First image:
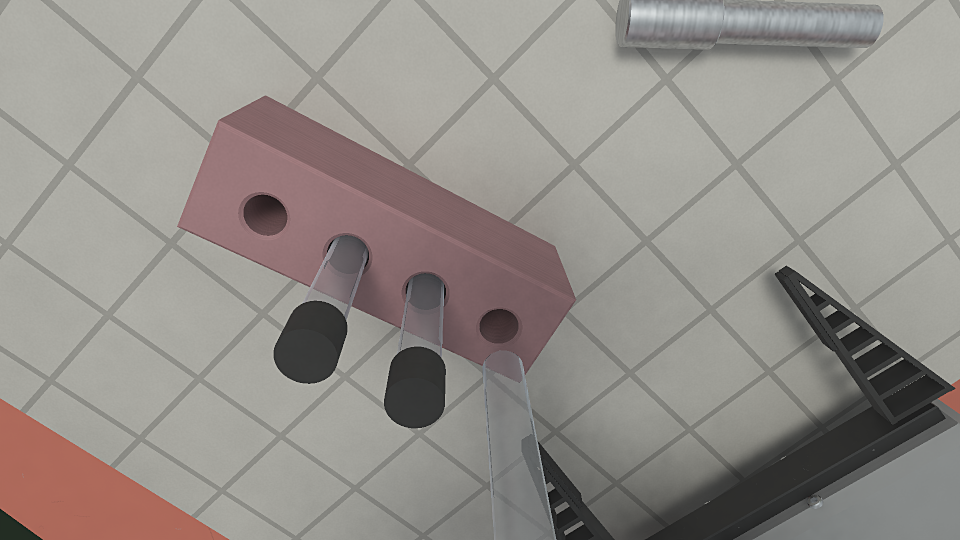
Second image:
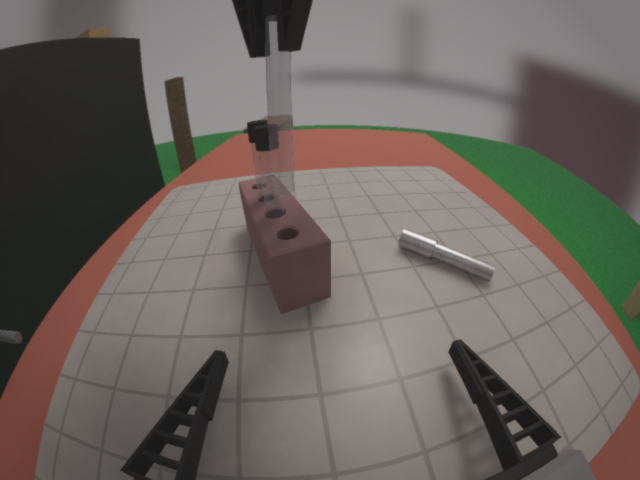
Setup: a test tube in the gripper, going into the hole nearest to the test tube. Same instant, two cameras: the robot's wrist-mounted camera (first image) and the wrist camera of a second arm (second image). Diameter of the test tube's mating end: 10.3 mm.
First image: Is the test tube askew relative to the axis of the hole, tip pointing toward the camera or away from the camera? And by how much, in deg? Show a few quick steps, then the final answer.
Tip at (502, 366)
50 mm back along its center line: (521, 509)
If it were straight, that would be at (521, 518)
The difference has a component of 8.4 px toward the camera
At about 4.22 px/mm, that's 8.4 / 4.22 = 2.0 mm
Its tail end leans asin(2.0 / 50) = 2° that way, so its tip points away from the camera
So: Away, 2°

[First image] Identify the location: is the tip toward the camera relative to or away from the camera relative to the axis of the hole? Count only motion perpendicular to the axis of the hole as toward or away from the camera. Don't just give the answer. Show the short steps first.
The first image: tip at (502, 366), hole at (499, 328)
The second image: tip at (284, 191), hole at (287, 232)
Let g be the gap along the axis, d the offset away from the first image's camera, and s the offset to the right in the first image
s ≈ -0.4 mm
In the first image it looks 9.7 mm out along the axis: 0.49 g + 0.87 d = 9.7
In the second image it looks 19.8 mm out along the axis: 0.84 g - 0.42 d - 0.35 s = 19.8
Solving: g = 22.6 mm, d = -1.6 mm
So: Toward

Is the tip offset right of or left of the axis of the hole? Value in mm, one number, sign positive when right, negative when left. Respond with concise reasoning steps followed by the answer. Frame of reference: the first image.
Tip at (502, 366), hole at (499, 328)
Gap along the axis ≈ 22.6 mm
Pushed straight in, it lands at (497, 323)
Its miss has a component of 1.4 px left
Scale that way ≈ 3.49 px/mm
Offset = 1.4 / 3.49 = 0.4 mm
So: -0.4
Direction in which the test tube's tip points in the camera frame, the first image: [-0.03, -0.37, 0.93]
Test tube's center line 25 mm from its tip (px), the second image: (280, 139)
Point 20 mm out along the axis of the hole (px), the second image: (283, 197)
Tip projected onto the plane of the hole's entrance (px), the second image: (288, 230)
